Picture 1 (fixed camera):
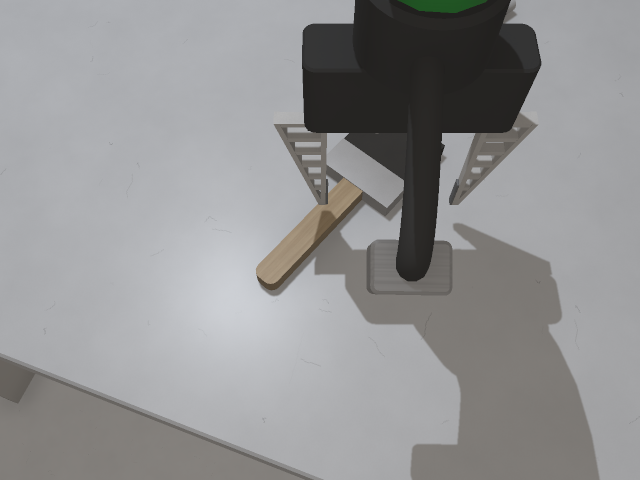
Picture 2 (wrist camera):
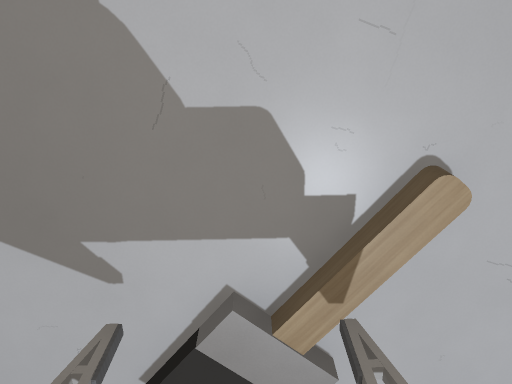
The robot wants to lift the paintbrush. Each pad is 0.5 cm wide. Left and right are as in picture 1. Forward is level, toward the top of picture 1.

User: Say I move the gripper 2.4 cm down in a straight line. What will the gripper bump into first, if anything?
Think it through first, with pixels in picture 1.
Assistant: Path of the gripper's tip: (388, 201) to (385, 217)
Height above the table: 2.3 cm to 0.0 cm
After 1.2 cm, a finger hits the paintbrush at (327, 212).
Answer: The paintbrush
